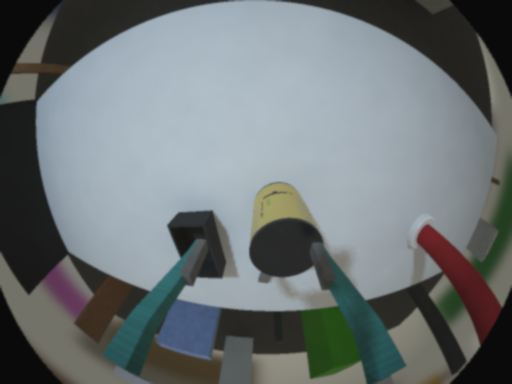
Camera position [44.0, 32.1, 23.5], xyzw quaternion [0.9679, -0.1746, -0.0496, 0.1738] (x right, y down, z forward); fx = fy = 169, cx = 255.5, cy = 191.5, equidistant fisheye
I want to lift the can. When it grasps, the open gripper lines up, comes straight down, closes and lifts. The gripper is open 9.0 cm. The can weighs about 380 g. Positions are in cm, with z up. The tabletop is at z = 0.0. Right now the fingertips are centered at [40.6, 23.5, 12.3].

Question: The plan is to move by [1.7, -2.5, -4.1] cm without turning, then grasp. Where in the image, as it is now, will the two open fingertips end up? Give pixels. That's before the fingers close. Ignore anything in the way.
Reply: [241, 236] and [320, 236]

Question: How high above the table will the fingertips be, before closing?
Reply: 8.2 cm

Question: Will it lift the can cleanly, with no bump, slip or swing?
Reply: Yes
